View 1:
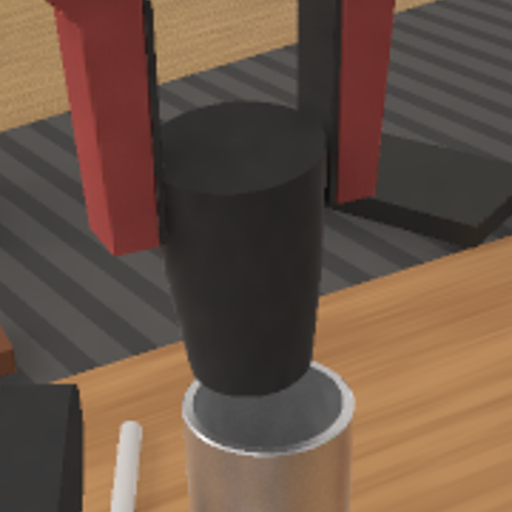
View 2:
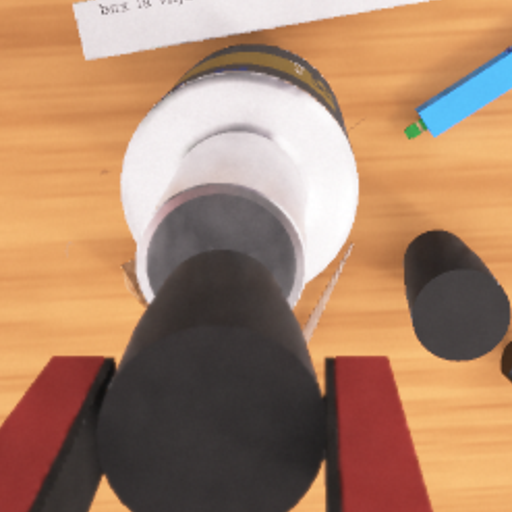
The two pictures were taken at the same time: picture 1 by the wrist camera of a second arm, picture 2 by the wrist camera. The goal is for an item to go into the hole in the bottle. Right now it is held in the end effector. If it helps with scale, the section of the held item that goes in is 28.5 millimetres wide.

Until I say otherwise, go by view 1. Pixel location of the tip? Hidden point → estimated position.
(250, 356)
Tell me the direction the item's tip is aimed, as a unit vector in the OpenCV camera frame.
[0.08, 0.70, 0.71]
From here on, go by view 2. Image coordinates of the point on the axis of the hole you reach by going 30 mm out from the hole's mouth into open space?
(203, 338)
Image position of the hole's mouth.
(221, 266)
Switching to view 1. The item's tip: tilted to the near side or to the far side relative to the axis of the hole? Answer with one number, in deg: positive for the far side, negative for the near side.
5
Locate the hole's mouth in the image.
(267, 400)
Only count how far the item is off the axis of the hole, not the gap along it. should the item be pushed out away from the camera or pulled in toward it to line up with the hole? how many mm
pulled in toward the camera, 5 mm
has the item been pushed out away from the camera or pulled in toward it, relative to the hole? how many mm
pushed out away from the camera, 5 mm
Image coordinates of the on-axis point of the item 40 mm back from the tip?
(236, 171)
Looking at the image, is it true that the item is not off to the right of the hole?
Yes
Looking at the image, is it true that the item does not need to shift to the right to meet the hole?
No
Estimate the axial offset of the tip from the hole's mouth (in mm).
7 mm
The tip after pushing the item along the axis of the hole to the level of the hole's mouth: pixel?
(251, 384)
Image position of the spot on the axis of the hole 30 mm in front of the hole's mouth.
(265, 262)
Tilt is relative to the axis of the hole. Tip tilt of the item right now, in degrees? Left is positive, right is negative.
-2°
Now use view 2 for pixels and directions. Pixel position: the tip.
(220, 311)
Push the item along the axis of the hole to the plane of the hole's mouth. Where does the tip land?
(224, 296)
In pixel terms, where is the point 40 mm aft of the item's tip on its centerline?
(215, 417)
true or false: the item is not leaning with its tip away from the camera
false
